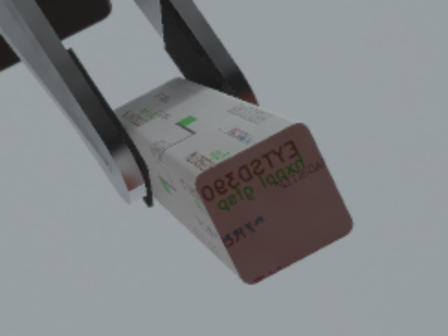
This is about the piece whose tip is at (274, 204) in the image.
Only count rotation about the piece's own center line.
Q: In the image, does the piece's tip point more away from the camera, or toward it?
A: toward
